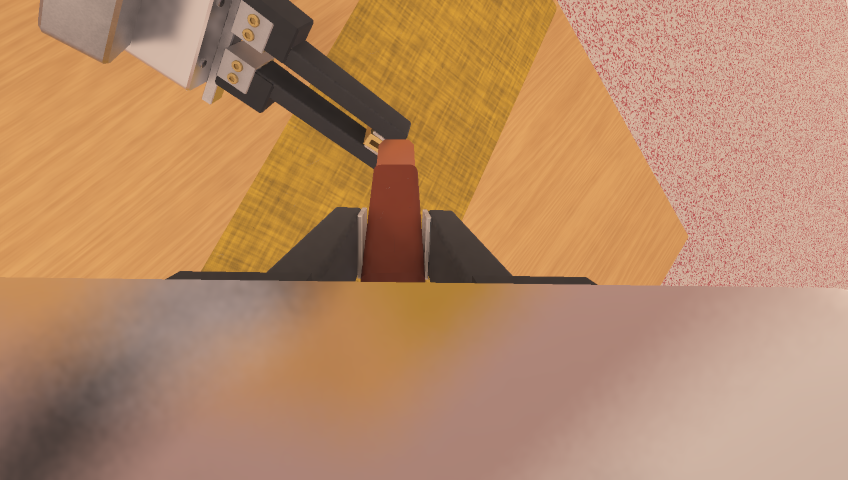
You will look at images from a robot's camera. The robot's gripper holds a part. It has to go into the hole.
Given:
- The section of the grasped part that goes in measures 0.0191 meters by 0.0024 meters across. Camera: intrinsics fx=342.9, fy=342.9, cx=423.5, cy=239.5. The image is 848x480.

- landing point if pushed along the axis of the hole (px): (397, 129)
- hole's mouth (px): (384, 150)
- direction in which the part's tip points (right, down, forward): [-0.05, -0.66, 0.75]

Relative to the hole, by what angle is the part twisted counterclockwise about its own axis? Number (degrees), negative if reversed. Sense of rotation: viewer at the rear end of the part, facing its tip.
36

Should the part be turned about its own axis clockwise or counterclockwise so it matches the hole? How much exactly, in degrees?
36° clockwise

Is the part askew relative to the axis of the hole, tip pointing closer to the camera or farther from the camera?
farther
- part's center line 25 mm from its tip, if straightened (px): (394, 165)
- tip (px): (396, 140)
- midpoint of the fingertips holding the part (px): (394, 236)

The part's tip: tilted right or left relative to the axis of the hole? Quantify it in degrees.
1° left
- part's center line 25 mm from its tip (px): (396, 162)

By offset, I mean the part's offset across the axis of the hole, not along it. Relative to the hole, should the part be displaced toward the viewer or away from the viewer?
Away from the viewer

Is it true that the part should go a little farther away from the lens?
Yes
